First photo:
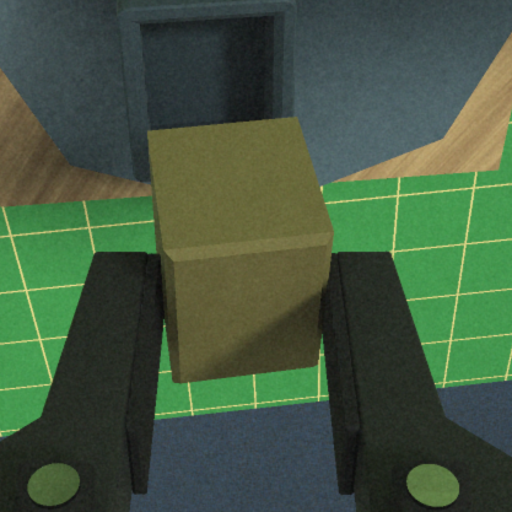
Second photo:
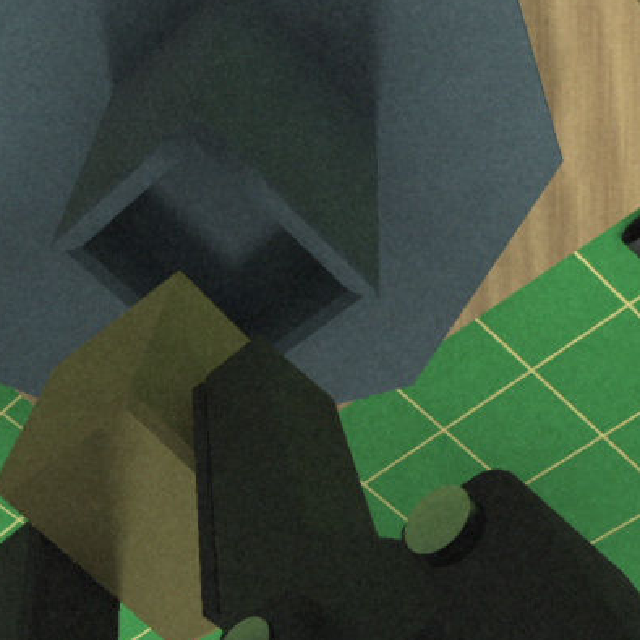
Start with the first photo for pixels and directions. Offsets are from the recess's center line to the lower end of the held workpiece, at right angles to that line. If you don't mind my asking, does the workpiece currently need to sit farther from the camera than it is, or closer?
farther
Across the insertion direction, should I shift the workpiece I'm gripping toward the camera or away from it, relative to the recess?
I should shift it away from the camera.
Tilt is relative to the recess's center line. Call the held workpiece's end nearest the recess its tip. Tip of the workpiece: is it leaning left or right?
Left.
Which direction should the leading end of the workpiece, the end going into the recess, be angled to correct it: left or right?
right
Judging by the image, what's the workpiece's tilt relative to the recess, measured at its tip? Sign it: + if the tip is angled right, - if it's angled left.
-3°
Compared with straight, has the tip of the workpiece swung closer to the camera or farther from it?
closer
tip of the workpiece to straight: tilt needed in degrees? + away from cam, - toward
+5°
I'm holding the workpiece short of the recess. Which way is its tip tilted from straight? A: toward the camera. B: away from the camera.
A
